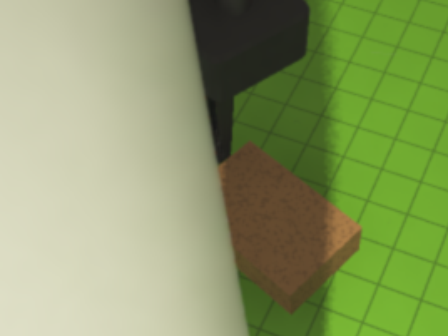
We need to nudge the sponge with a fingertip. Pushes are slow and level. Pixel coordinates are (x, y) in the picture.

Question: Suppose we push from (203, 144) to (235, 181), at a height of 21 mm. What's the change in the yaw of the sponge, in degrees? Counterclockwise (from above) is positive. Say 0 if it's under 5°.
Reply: 0
